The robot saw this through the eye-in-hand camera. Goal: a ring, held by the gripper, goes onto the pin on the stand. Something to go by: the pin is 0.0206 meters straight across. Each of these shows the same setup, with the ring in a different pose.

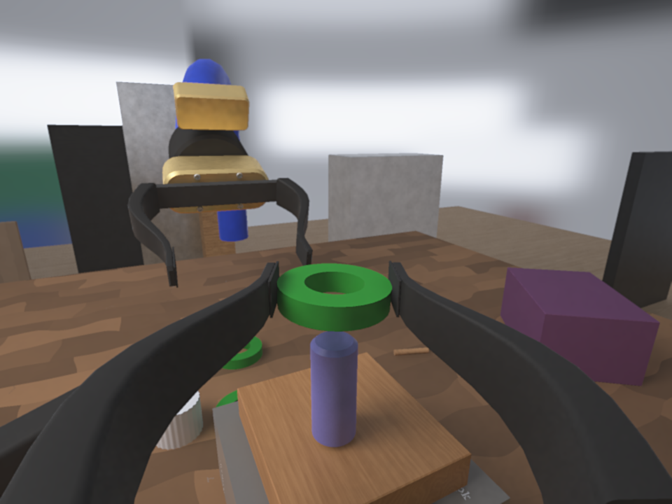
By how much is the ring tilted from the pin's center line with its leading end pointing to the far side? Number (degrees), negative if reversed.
-0.2

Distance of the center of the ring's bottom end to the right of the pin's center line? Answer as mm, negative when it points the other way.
-0.3

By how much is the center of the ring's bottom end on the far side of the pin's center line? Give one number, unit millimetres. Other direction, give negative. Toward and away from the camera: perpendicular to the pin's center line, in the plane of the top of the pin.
-2.3

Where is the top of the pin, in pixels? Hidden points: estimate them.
(334, 340)

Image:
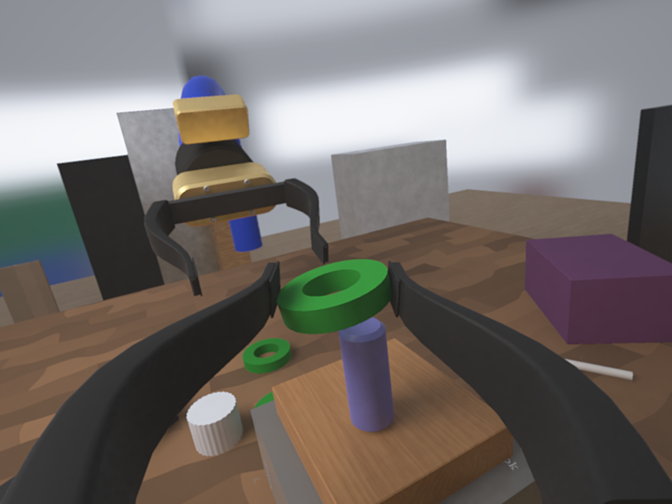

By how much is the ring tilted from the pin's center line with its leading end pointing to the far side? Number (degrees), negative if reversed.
0.0

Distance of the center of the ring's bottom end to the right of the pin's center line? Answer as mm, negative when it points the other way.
-8.7

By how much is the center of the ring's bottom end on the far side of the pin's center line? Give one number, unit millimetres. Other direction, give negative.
-4.9

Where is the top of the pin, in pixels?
(361, 325)

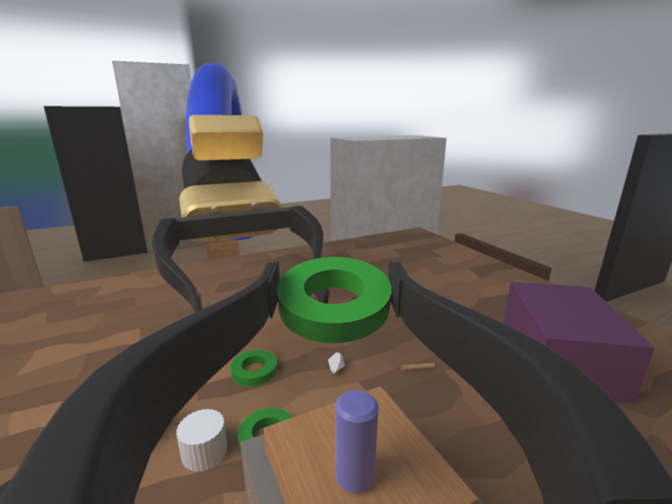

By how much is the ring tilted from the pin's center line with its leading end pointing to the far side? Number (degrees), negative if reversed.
8.7

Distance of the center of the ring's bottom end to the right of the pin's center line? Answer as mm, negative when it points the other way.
-10.8

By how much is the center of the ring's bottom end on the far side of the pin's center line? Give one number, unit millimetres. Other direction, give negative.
-3.5

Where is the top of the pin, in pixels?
(357, 402)

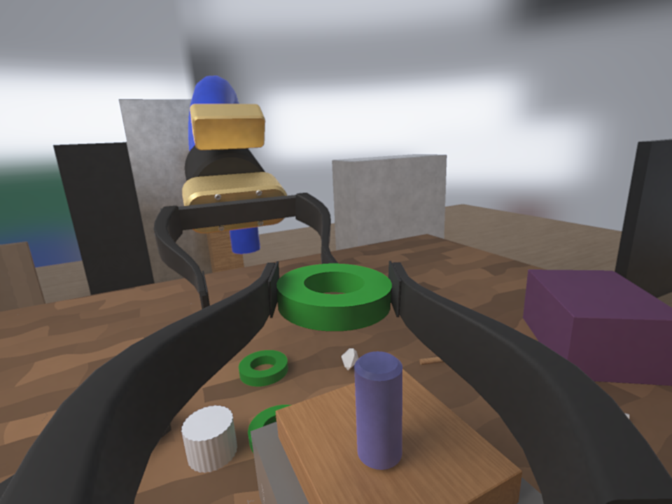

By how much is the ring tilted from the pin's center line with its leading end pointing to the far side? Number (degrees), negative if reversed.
0.3

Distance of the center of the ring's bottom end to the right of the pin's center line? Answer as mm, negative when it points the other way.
-17.6

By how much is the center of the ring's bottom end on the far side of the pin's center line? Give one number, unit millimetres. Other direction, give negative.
0.3

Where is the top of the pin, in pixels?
(378, 362)

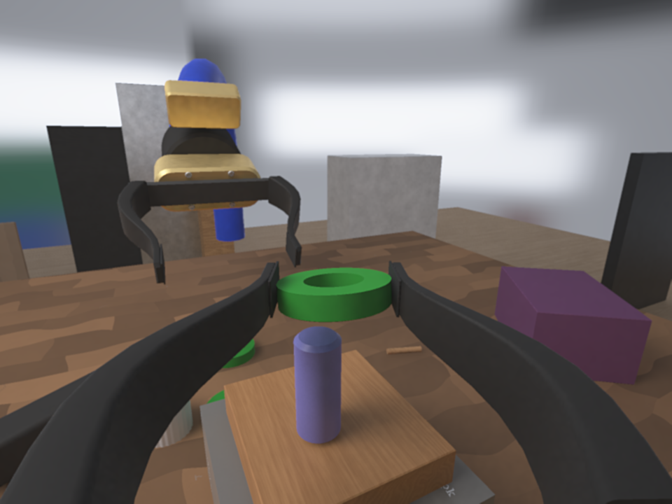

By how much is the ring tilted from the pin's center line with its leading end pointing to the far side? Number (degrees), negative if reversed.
-8.1

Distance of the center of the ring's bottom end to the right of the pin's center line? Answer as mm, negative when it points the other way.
7.2

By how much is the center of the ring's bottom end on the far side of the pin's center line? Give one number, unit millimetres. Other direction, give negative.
-3.7

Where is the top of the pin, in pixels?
(317, 335)

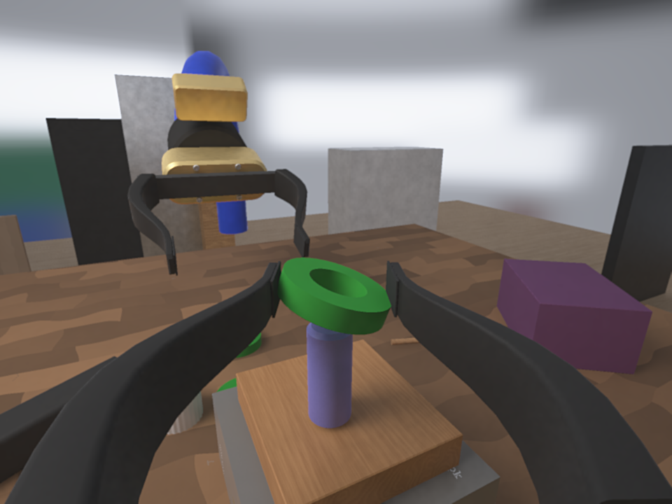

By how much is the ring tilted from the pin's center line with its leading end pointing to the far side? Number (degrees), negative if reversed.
-1.2

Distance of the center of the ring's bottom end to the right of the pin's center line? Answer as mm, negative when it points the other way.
0.4

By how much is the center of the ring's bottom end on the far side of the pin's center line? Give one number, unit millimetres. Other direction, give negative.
-8.1

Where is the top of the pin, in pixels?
(329, 324)

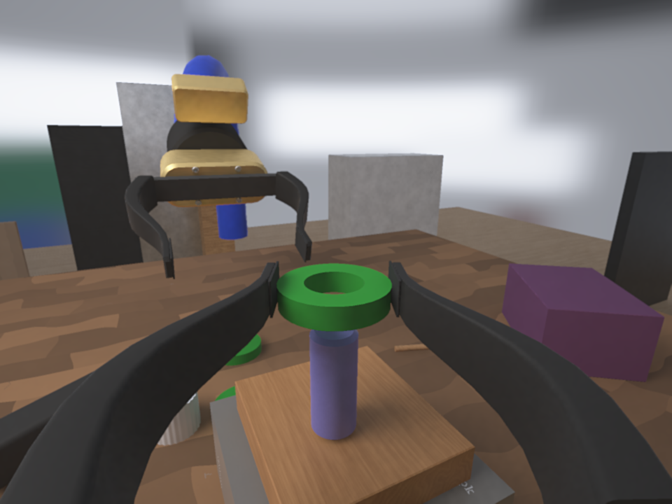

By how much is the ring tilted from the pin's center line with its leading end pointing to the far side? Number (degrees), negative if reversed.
0.0

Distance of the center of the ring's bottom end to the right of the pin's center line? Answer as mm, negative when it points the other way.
0.0

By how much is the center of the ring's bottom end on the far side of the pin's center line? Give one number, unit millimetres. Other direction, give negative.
0.0

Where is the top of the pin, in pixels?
(334, 329)

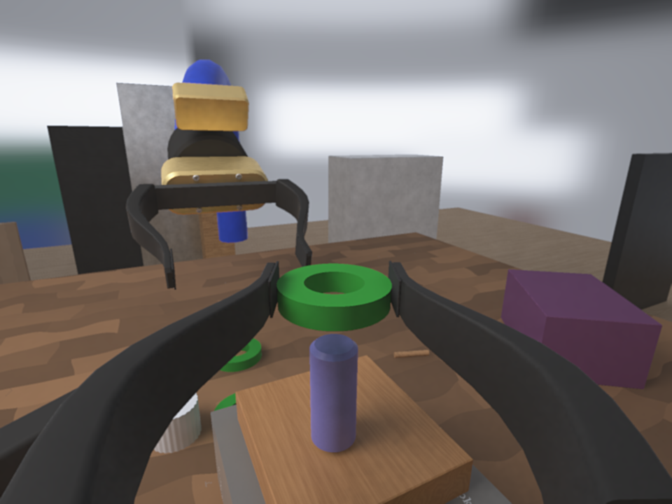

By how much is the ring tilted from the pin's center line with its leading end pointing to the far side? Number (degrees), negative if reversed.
0.0

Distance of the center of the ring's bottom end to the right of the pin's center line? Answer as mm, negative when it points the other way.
0.0

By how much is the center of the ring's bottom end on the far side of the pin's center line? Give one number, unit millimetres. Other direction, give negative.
0.2

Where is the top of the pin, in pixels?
(333, 343)
